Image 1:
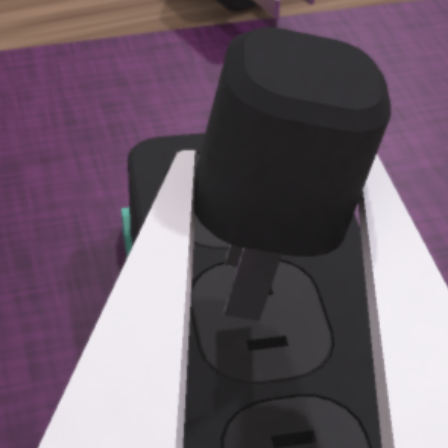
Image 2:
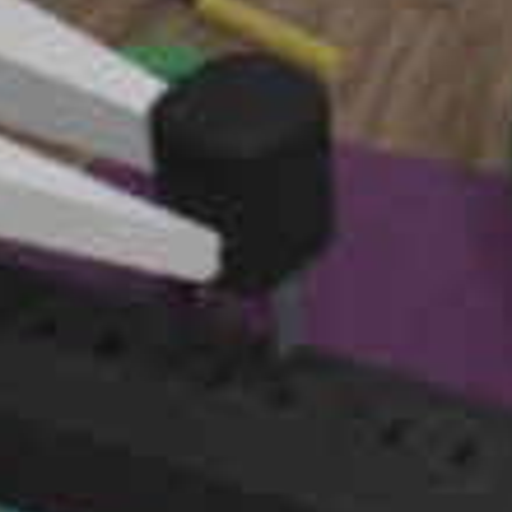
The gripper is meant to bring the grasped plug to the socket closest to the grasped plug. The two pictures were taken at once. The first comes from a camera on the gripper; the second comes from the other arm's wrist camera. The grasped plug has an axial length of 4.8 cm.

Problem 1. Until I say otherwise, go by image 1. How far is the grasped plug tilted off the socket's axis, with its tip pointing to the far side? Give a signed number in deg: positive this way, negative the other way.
-3
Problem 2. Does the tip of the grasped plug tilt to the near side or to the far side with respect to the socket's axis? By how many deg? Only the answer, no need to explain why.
3 degrees to the near side
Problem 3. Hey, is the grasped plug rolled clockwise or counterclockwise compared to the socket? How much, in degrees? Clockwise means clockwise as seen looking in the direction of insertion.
11 degrees clockwise
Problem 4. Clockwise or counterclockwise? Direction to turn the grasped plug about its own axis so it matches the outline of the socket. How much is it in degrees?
11 degrees counterclockwise
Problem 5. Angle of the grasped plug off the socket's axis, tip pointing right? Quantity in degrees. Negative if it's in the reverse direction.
-11
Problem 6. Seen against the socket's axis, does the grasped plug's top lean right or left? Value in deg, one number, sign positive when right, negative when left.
+11
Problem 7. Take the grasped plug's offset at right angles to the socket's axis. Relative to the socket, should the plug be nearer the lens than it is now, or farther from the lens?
Farther
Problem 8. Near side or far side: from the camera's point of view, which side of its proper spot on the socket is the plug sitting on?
Near side
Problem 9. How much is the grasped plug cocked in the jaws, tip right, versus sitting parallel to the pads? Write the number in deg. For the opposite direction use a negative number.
-14
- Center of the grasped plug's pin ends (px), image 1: [241, 290]
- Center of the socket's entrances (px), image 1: [260, 317]
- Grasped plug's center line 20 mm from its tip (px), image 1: [268, 206]
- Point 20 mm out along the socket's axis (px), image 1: [266, 237]
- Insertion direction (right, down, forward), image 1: [-0.06, 0.76, 0.65]
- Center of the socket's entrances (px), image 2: [248, 387]
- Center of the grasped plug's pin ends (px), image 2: [258, 338]
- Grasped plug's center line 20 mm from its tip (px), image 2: [250, 242]
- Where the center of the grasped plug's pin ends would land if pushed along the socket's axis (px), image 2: [257, 377]
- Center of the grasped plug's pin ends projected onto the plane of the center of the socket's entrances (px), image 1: [239, 320]
